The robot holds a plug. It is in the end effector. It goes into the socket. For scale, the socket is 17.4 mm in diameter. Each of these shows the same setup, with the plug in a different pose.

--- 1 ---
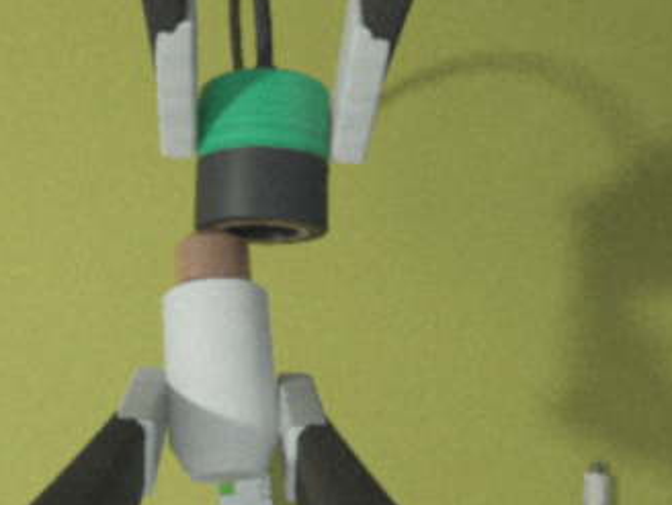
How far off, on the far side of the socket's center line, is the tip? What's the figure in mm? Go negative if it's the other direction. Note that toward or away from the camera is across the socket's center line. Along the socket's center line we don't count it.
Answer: 2.0
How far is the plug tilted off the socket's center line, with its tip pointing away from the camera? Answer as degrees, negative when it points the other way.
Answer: 13
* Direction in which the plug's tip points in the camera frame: [-0.07, -0.92, 0.39]

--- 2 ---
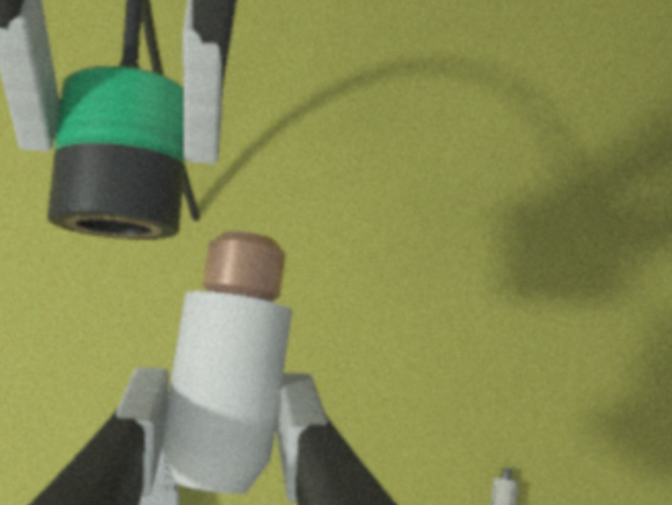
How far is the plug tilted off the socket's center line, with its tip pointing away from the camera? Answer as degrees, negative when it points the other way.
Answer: 0
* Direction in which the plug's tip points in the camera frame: [0.16, -0.98, 0.16]

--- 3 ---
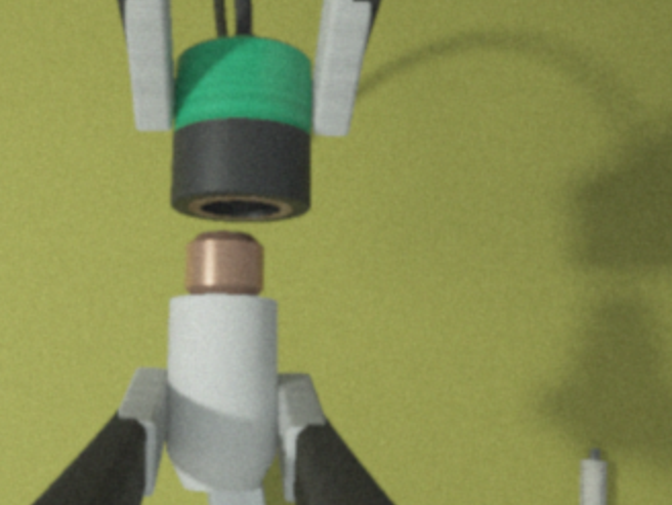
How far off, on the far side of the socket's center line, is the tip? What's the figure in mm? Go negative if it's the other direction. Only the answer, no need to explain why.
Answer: 2.0
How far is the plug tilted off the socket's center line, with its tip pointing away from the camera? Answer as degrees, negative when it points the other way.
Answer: 0
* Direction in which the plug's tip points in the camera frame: [0.02, -0.99, 0.16]

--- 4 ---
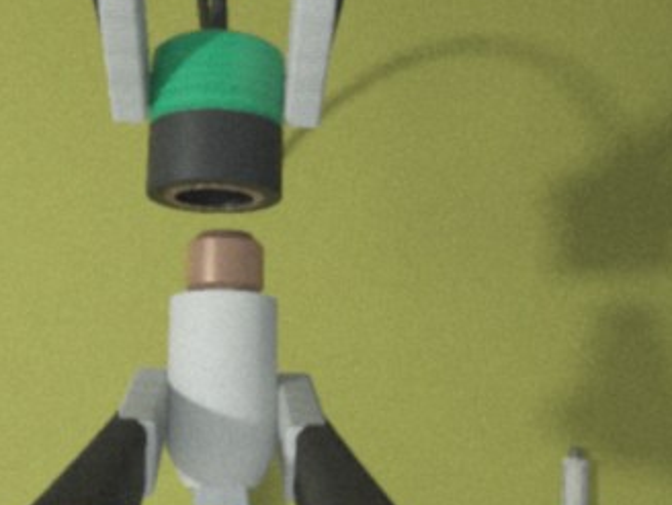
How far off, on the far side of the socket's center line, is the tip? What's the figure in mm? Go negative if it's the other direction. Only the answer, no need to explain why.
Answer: -0.4
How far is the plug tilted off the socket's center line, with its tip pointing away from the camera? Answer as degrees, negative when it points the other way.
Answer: 2
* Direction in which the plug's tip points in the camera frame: [0.02, -0.98, 0.21]

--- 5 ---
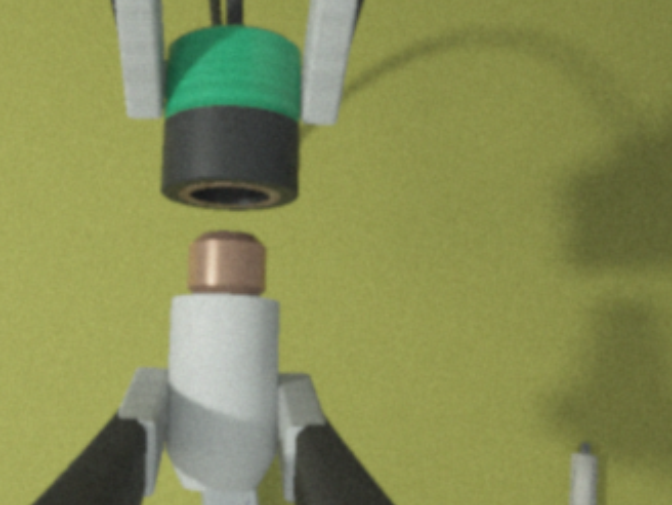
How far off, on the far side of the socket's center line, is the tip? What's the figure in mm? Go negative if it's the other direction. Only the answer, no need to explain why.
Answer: 0.0
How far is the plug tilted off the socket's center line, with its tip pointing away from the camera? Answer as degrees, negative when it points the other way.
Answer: 0
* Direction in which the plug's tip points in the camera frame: [0.03, -0.99, 0.16]

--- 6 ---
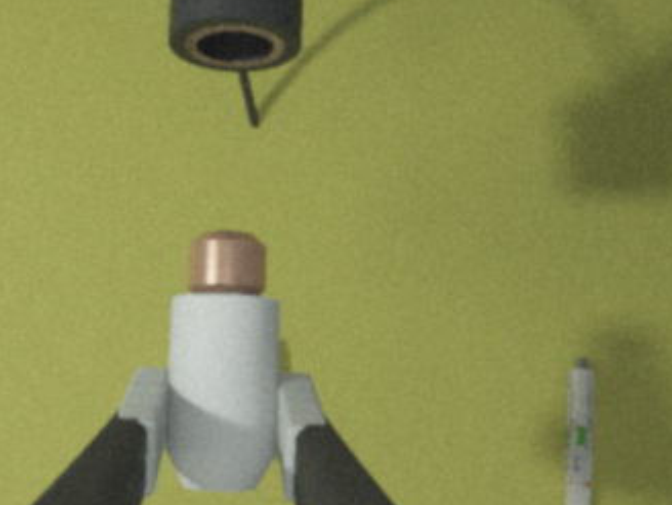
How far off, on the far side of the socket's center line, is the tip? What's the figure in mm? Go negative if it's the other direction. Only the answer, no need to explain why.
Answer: -0.1
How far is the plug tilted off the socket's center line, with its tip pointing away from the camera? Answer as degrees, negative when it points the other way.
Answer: 0
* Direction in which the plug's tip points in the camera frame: [0.03, -0.99, 0.17]
